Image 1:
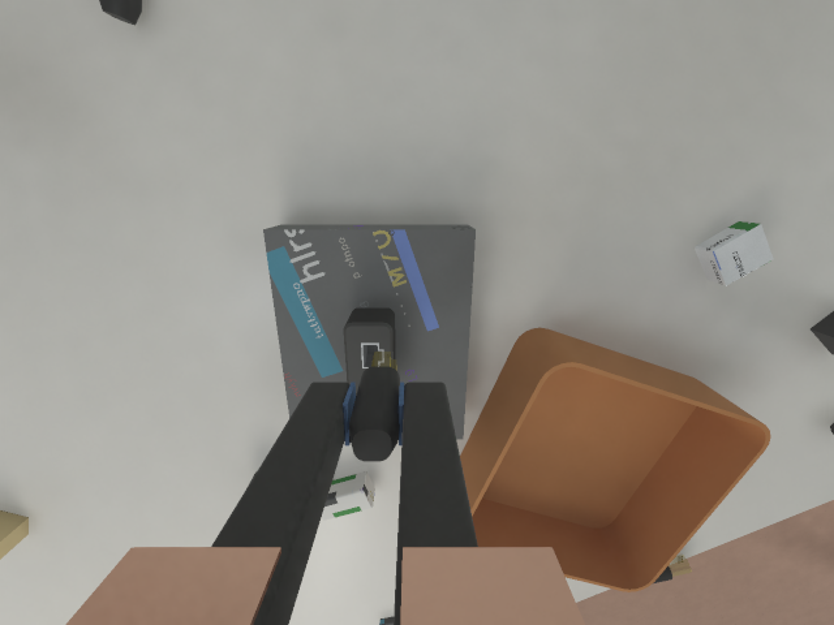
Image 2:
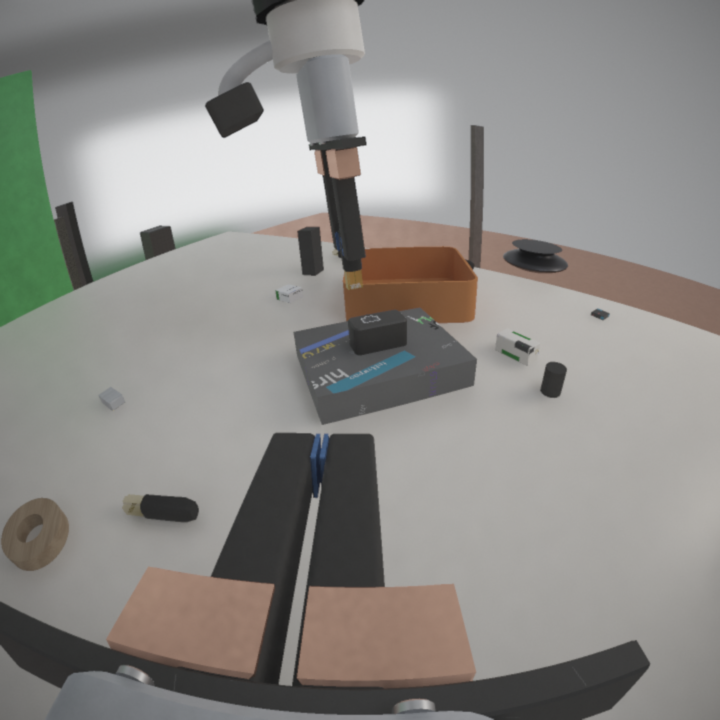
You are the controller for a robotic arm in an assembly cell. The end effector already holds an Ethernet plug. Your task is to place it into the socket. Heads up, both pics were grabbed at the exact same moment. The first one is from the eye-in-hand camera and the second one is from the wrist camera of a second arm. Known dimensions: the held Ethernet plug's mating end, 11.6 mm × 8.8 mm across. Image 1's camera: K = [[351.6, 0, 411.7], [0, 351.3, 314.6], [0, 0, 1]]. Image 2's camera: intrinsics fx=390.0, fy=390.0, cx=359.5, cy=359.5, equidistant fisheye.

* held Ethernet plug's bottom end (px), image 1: (383, 364)
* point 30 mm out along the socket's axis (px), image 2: (368, 283)
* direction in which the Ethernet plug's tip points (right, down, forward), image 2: [0.10, 0.85, 0.52]
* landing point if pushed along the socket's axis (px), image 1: (387, 339)
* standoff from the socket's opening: 25 mm
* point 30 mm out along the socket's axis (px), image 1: (362, 390)
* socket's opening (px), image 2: (370, 319)
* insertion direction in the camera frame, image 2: [0.06, 0.85, 0.52]

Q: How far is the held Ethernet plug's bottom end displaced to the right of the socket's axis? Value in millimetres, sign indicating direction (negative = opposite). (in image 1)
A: 6

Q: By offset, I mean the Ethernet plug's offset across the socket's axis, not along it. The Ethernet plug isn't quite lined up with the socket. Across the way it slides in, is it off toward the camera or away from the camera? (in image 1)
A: toward

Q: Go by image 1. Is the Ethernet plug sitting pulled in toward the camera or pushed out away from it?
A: Pulled in toward the camera, 10 mm.
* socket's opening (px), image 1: (370, 356)
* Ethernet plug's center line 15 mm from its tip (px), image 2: (352, 269)

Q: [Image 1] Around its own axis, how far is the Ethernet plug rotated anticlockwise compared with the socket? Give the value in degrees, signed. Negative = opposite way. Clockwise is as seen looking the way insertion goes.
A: 0
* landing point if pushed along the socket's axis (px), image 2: (356, 317)
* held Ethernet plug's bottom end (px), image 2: (354, 287)

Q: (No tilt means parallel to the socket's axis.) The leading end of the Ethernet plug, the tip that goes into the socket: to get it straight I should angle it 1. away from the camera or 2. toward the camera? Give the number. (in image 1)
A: 2

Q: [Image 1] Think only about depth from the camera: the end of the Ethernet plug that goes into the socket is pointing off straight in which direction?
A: Away from the camera
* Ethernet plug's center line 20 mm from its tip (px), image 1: (379, 389)

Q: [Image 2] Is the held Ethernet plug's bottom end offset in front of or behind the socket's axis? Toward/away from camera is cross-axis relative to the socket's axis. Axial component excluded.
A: behind

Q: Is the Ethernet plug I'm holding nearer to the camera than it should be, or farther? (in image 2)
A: It's farther than it should be.
